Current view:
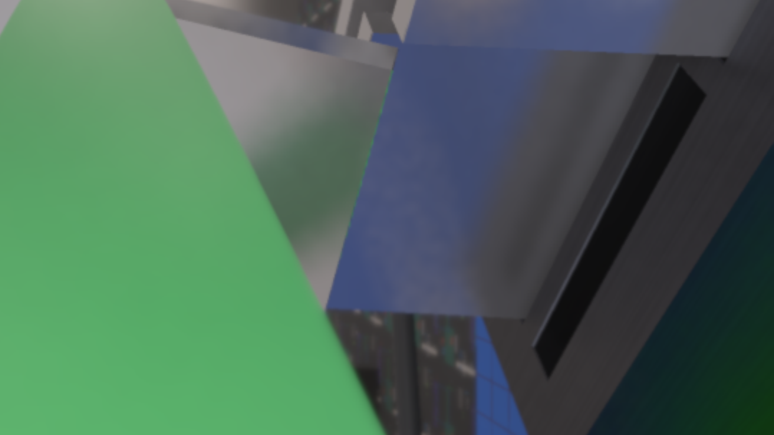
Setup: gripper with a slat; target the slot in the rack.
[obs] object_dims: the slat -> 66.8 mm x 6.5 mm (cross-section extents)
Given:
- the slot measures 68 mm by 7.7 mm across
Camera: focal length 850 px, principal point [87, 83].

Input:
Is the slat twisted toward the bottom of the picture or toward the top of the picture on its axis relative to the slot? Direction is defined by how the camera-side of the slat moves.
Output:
up
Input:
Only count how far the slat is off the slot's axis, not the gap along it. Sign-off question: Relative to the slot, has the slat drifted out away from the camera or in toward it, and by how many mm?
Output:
In toward the camera, 7.8 mm
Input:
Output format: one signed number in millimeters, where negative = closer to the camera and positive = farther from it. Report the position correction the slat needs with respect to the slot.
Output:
7.8
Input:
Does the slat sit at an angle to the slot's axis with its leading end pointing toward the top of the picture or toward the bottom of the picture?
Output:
down
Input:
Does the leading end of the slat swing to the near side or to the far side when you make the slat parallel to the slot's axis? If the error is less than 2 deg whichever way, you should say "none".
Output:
far side
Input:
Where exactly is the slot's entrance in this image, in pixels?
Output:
[604, 240]
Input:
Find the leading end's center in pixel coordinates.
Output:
[348, 231]
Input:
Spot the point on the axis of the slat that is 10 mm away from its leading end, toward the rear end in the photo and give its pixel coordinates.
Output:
[287, 213]
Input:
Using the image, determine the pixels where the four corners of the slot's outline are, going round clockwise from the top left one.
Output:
[678, 64], [705, 95], [547, 380], [532, 346]
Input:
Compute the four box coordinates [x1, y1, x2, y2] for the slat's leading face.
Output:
[307, 48, 399, 376]
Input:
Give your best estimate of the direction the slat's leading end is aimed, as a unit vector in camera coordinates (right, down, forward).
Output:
[0.91, 0.25, -0.32]
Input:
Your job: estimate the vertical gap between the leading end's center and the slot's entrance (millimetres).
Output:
45.4 mm
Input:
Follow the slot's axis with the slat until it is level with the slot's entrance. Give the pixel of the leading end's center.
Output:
[632, 245]
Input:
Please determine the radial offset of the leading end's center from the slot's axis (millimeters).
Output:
7.9 mm
